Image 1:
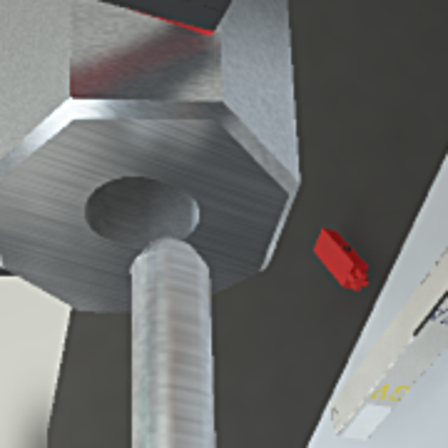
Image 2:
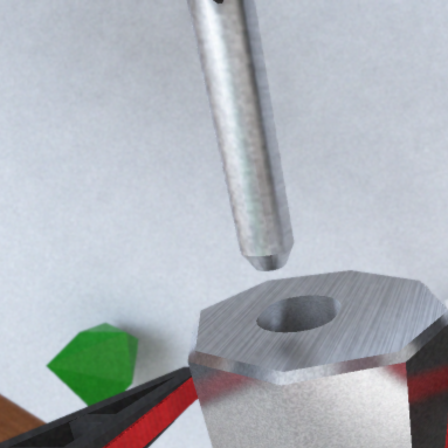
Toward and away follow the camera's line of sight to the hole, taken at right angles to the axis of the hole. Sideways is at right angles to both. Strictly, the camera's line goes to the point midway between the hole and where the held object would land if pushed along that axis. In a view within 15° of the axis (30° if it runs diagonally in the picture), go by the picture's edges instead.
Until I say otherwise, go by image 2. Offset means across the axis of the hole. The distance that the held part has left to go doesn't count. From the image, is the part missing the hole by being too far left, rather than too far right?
Yes
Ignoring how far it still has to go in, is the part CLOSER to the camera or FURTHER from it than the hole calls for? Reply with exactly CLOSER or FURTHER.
FURTHER
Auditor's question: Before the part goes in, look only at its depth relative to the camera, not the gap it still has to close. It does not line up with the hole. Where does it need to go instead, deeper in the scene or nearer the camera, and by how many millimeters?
Nearer the camera, 4.2 mm
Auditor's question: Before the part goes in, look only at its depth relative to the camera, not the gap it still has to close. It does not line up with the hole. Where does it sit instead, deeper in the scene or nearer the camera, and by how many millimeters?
Deeper in the scene, 4.2 mm
